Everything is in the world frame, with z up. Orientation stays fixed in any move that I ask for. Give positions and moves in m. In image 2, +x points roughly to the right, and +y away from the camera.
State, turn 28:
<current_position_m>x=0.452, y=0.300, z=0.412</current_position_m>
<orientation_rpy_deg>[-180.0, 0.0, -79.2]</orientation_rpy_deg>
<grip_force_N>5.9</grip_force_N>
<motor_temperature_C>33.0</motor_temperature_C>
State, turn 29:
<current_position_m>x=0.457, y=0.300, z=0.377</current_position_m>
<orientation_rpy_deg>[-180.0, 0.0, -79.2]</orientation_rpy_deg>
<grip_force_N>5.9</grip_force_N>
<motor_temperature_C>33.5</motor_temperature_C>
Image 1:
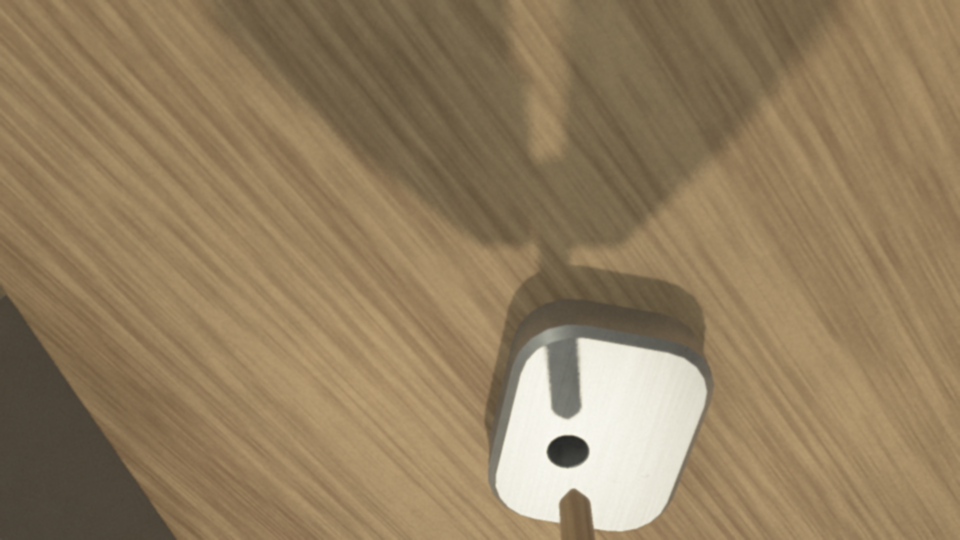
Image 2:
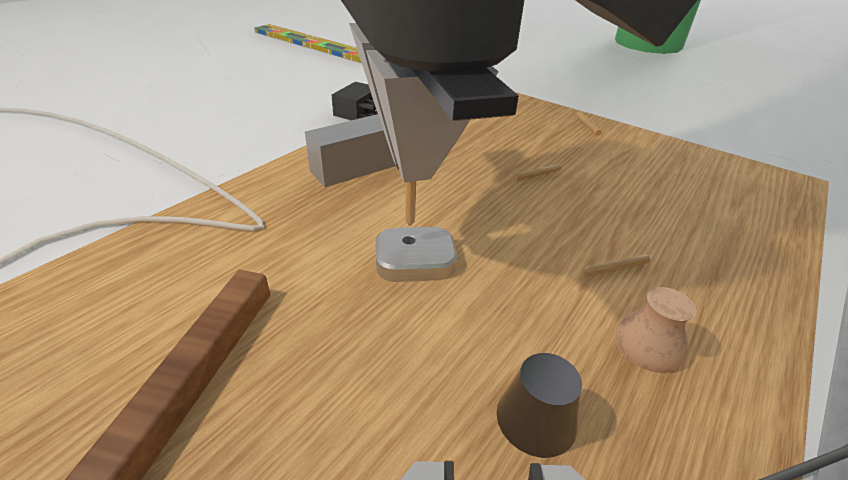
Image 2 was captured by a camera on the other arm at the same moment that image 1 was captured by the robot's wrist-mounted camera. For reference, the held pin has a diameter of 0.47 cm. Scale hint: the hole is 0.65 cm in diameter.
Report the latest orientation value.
[-180.0, 0.0, -79.2]
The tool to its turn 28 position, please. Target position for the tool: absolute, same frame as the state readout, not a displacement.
x=0.452, y=0.300, z=0.412
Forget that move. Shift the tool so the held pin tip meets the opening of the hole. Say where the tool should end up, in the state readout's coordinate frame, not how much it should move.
x=0.457, y=0.300, z=0.368
